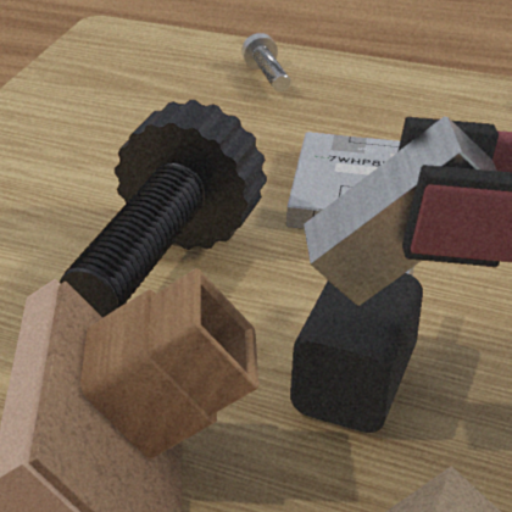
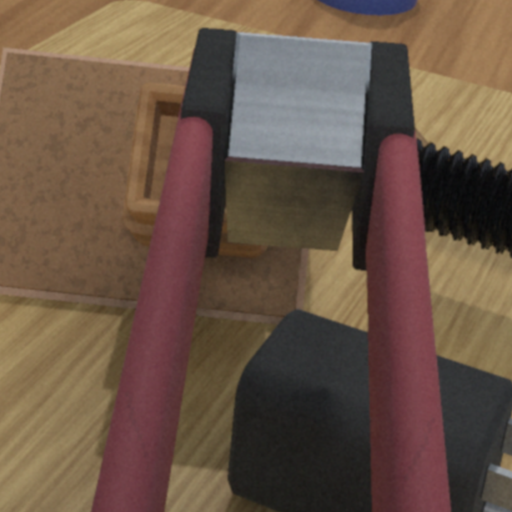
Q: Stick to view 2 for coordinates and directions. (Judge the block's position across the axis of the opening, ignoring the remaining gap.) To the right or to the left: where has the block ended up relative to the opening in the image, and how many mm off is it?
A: To the right, 16 mm

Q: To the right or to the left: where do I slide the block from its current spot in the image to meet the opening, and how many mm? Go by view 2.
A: To the left, 16 mm

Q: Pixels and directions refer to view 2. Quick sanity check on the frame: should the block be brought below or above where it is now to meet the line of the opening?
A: Above

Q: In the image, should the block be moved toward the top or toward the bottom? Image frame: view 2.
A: Top

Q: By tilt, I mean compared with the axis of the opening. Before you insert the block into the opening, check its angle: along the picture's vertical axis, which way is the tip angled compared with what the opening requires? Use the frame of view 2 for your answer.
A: Down

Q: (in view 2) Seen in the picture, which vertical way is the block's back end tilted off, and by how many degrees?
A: Up, 6°
